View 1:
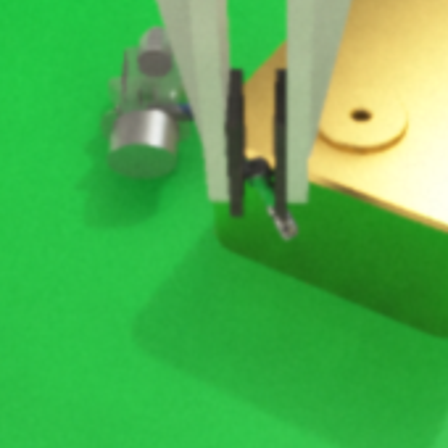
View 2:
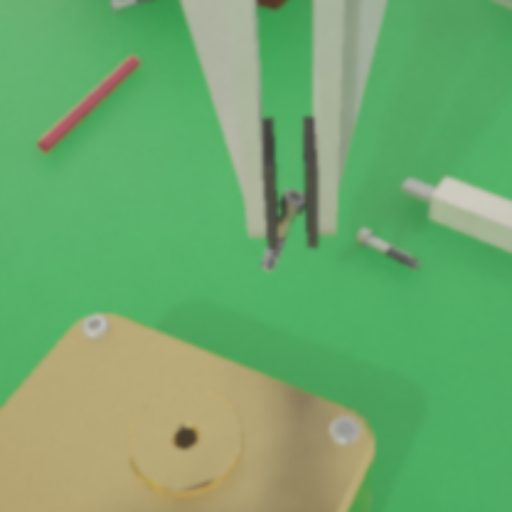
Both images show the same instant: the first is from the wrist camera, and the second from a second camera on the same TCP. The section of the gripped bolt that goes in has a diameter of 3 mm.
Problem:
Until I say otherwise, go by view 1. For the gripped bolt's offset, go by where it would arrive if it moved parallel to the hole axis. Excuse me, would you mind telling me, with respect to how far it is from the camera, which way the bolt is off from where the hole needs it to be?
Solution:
Too near the camera
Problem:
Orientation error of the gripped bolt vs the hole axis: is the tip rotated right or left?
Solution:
right
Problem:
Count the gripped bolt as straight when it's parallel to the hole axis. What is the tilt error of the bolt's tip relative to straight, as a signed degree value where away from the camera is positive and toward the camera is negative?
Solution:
+5°
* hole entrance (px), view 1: (361, 114)
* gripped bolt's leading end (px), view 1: (290, 231)
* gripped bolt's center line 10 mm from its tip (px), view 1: (270, 194)
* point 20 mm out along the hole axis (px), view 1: (366, 30)
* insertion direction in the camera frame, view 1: [0.02, 0.73, 0.68]
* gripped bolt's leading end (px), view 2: (267, 265)
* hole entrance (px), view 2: (185, 436)
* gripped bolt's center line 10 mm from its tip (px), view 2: (283, 226)
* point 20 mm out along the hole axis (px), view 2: (169, 361)
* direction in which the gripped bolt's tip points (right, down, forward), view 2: [-0.30, 0.75, 0.59]
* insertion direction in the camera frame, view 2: [0.02, 0.73, 0.68]
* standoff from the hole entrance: 0.27 cm
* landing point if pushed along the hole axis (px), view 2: (268, 275)
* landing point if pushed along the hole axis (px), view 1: (290, 242)
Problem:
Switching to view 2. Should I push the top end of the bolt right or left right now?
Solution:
Left
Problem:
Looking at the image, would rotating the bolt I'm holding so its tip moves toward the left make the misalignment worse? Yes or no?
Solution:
Yes
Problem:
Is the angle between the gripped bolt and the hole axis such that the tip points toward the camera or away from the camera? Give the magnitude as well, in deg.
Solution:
2 degrees toward
